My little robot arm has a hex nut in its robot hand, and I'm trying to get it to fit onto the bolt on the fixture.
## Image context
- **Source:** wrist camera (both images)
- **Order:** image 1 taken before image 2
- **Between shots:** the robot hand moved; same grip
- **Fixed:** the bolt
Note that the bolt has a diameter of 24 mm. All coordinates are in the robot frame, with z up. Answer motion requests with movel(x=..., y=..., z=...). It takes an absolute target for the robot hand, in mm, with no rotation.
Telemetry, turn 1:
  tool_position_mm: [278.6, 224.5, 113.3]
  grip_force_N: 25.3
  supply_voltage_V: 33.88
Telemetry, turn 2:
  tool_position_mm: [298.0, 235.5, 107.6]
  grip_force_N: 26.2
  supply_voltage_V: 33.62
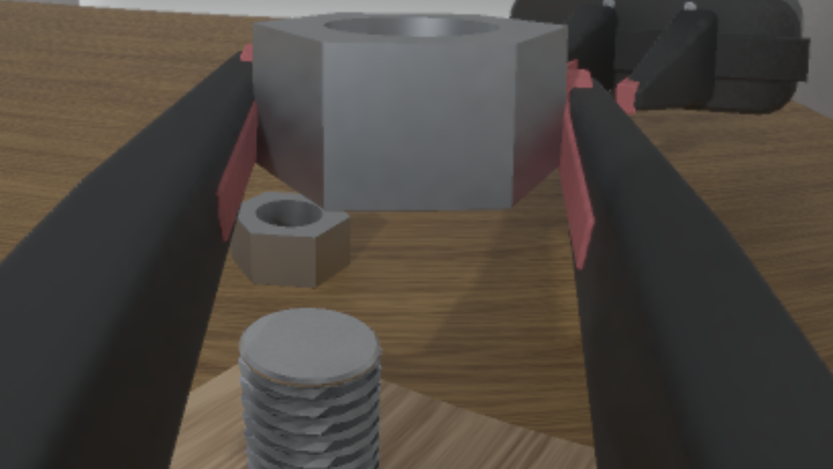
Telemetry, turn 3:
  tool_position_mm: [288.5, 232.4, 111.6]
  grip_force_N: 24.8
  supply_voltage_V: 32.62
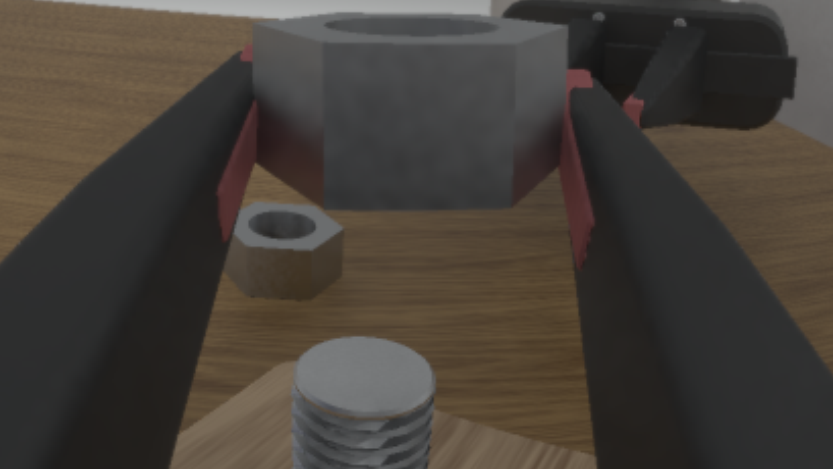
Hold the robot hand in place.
movel(x=288.5, y=232.4, z=111.6)
